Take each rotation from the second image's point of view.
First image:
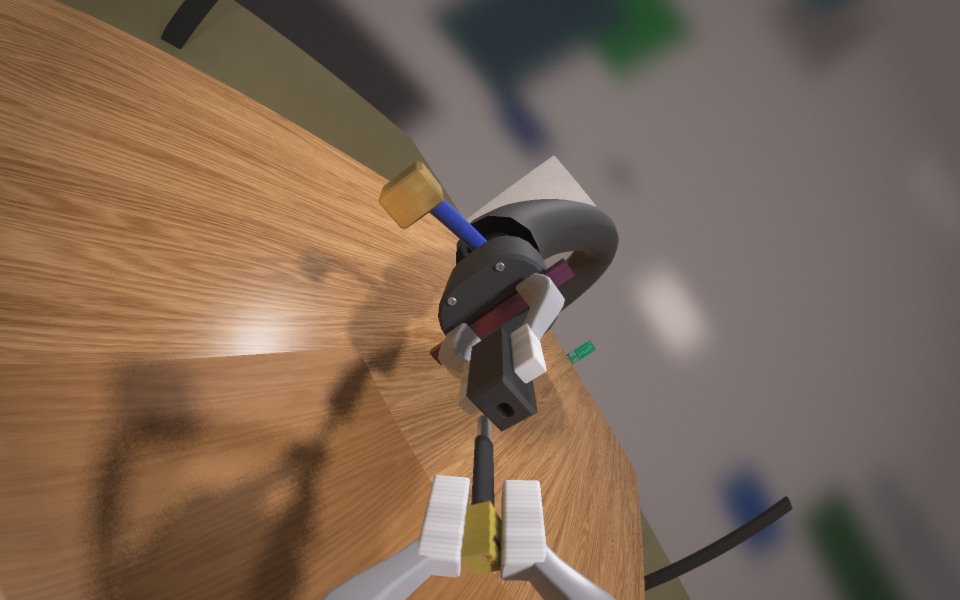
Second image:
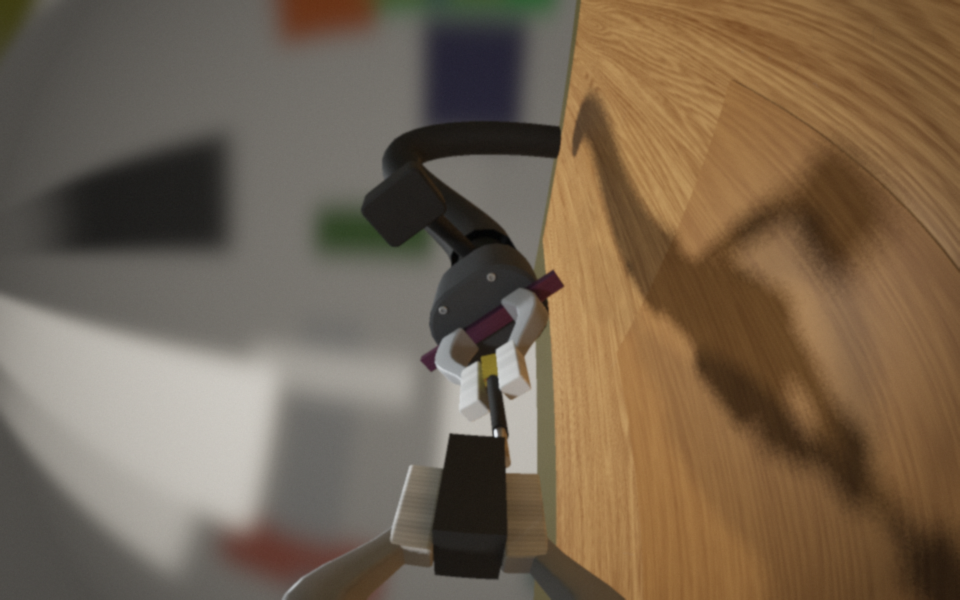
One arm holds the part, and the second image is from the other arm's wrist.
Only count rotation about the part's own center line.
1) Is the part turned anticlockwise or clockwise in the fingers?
clockwise

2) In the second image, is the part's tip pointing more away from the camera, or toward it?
toward

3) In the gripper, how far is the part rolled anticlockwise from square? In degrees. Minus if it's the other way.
-23
